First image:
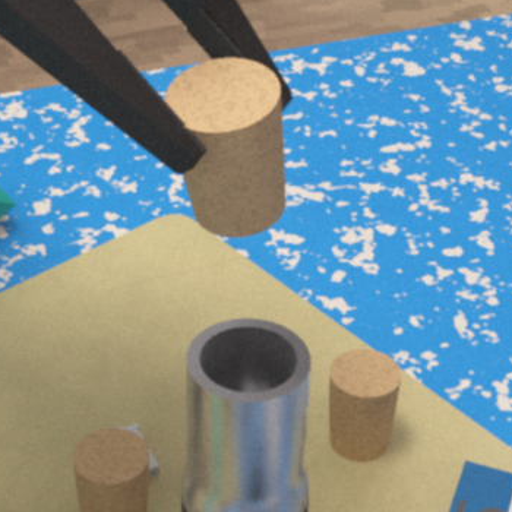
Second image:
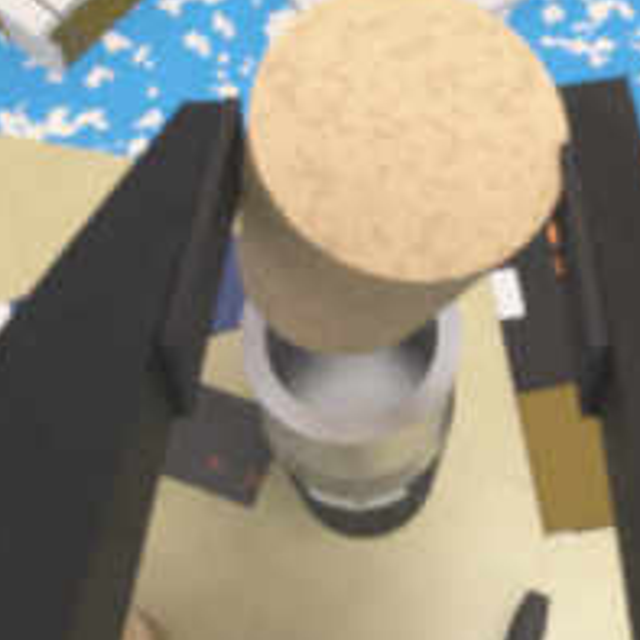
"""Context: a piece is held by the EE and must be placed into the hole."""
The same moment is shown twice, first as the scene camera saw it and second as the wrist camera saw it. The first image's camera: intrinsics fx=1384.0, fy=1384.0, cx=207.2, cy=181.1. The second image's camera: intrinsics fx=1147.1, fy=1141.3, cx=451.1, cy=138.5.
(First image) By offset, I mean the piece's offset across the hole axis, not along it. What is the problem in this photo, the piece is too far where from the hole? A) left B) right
A

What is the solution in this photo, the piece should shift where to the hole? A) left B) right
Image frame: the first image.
B

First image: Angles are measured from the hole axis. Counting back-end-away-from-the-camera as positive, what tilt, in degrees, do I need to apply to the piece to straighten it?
9 degrees

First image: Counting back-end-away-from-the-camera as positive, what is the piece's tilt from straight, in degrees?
-9 degrees

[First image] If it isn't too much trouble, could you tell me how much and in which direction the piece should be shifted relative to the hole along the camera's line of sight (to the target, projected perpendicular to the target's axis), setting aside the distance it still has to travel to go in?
1.9 mm toward the camera

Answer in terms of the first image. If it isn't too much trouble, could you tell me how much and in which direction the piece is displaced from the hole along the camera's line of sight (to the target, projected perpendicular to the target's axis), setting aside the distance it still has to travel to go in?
1.9 mm away from the camera

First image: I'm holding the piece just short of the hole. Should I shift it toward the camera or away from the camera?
I should shift it toward the camera.

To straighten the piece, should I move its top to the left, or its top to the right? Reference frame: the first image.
Top to the right

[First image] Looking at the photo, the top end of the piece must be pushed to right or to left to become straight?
right

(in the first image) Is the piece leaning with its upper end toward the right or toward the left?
Its upper end is leaning toward the left.
